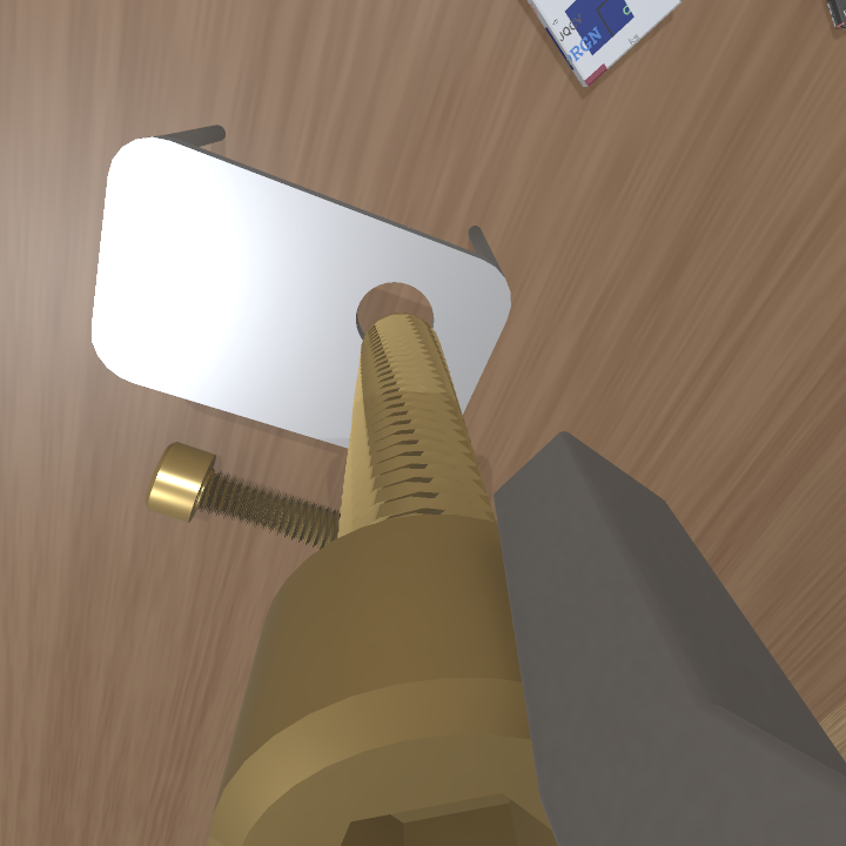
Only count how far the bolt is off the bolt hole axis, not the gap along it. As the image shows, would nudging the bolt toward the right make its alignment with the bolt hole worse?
Yes
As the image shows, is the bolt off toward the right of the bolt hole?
Yes
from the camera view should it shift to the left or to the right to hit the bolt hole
to the left
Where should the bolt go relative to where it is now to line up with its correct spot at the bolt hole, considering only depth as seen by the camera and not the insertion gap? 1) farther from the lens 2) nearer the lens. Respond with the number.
2
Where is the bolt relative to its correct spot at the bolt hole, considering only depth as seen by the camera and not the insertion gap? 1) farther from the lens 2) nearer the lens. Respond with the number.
1
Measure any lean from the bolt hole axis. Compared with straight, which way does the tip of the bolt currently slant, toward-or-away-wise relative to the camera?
Away from the camera
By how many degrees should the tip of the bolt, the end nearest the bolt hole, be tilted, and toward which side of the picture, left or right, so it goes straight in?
2° to the right
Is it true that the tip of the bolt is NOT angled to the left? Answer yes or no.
no
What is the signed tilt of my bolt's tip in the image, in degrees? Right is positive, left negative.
-2°
